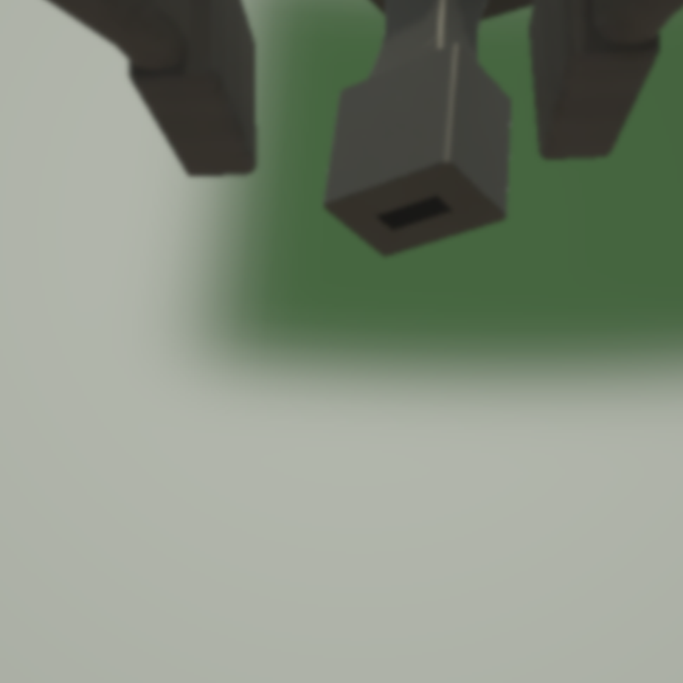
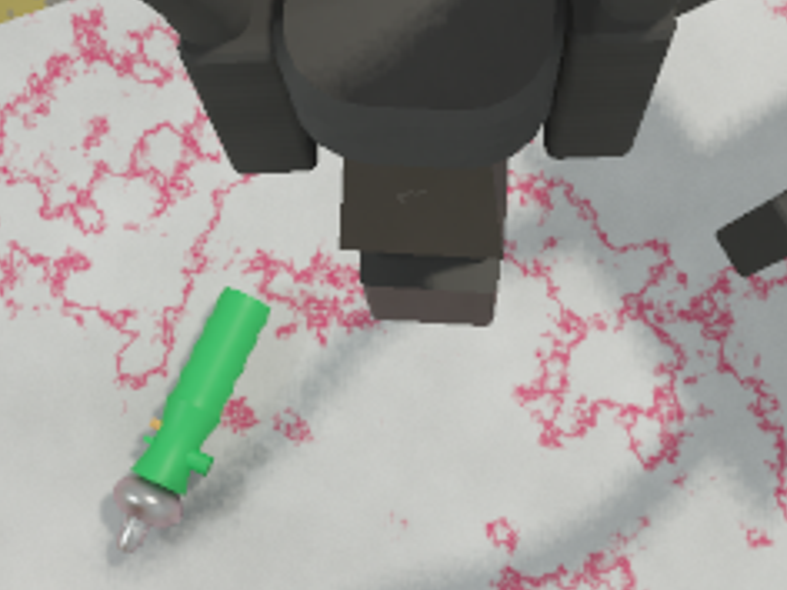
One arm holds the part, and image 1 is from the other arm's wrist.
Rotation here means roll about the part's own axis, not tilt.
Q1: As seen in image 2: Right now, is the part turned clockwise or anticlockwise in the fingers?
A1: clockwise
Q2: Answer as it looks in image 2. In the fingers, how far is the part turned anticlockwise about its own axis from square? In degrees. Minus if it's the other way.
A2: -6.3
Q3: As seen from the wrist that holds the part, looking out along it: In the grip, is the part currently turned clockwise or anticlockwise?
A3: clockwise
